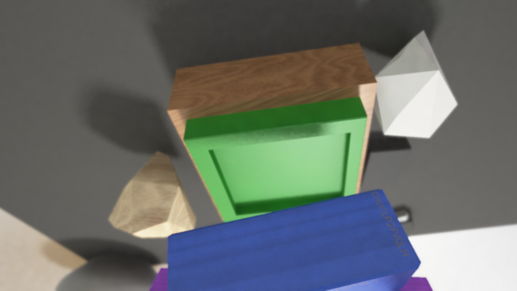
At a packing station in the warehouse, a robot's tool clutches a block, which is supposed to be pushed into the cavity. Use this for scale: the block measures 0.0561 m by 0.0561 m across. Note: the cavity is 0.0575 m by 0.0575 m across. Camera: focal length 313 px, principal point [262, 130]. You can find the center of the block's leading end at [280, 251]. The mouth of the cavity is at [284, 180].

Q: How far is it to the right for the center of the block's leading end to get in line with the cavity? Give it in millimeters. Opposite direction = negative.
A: 4

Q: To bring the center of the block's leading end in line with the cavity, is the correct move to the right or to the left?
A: Right

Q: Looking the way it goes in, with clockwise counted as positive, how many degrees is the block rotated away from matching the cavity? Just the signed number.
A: +4

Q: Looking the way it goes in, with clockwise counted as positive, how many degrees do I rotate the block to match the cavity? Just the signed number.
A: -4

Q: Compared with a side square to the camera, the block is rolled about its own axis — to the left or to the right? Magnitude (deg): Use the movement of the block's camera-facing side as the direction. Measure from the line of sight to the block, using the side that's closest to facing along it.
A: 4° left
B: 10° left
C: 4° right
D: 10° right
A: C

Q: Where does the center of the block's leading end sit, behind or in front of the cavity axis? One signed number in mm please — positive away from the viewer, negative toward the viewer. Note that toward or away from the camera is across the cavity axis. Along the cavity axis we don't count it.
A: -23

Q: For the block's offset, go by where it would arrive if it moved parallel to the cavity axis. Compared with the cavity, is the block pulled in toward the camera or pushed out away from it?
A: Pulled in

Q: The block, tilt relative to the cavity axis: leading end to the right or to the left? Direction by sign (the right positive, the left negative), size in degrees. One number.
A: -9

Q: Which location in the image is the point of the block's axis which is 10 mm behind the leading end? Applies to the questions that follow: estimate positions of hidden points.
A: [288, 283]

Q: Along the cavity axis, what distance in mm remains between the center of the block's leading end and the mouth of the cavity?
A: 42 mm

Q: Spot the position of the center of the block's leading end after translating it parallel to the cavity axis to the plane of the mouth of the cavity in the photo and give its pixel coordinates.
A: [271, 150]

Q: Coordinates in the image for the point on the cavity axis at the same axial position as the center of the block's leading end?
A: [294, 274]
